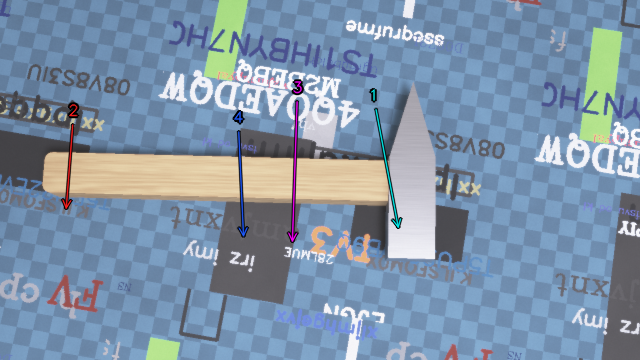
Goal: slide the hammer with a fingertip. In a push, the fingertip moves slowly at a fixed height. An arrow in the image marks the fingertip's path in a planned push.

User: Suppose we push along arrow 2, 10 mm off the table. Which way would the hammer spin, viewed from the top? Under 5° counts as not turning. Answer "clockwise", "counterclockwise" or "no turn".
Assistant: counterclockwise
